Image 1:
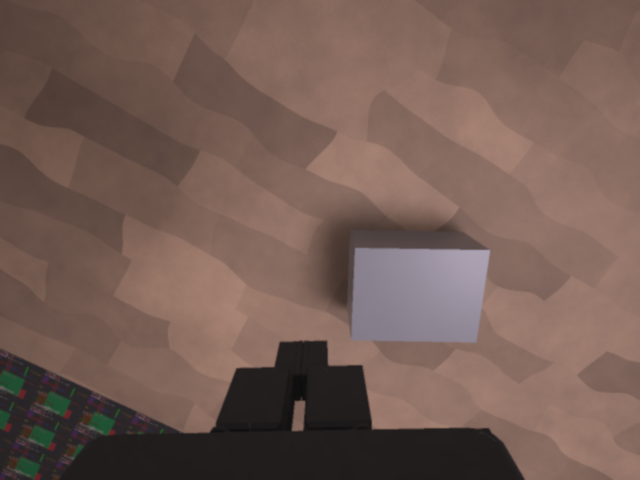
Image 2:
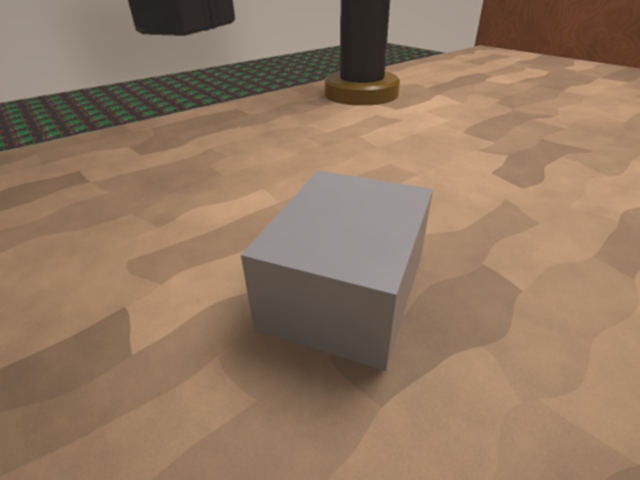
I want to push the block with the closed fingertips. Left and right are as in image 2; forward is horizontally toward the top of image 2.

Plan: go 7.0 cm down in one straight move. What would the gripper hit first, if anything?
Nothing
